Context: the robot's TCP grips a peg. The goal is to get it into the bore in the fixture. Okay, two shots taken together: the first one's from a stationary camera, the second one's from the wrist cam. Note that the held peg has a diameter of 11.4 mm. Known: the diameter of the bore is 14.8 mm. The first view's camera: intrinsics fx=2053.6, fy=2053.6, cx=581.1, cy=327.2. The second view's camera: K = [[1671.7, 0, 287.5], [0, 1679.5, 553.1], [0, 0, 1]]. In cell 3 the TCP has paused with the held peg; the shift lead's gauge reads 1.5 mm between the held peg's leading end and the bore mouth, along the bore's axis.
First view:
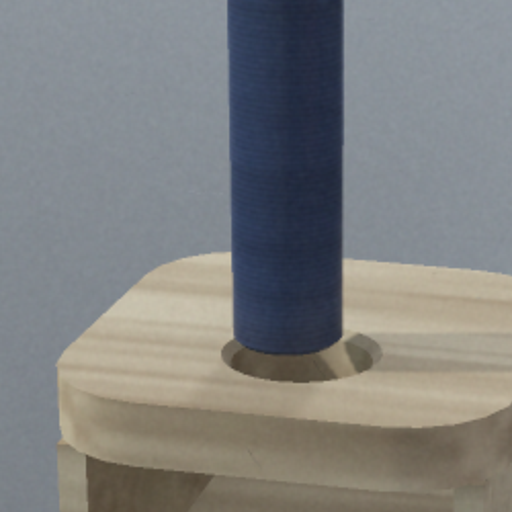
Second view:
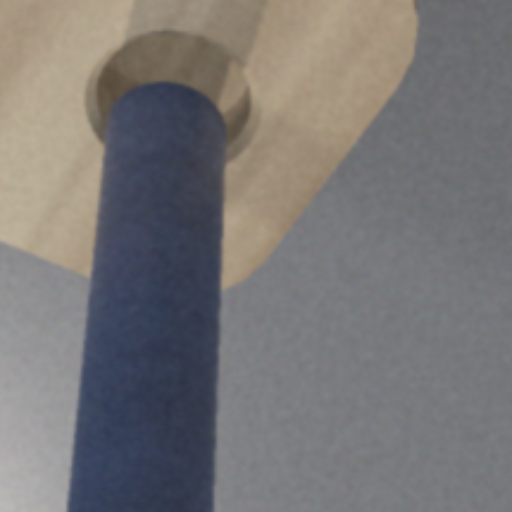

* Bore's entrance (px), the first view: [302, 352]
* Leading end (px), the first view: [288, 338]
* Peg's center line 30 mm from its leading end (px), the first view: [286, 56]
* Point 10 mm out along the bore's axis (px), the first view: [301, 262]
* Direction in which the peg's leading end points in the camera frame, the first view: [-0.04, 0.94, 0.35]
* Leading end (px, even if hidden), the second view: [166, 128]
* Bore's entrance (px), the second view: [173, 106]
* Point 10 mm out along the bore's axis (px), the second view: [168, 175]
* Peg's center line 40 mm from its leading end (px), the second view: [145, 445]
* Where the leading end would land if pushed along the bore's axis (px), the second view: [167, 117]
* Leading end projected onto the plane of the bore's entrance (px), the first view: [288, 351]
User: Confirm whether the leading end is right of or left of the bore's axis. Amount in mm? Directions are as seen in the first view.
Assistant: Left, 1.4 mm
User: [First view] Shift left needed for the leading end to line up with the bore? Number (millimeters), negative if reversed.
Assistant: -1.4
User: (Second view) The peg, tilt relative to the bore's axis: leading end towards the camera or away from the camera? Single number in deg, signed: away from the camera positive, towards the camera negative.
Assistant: 0
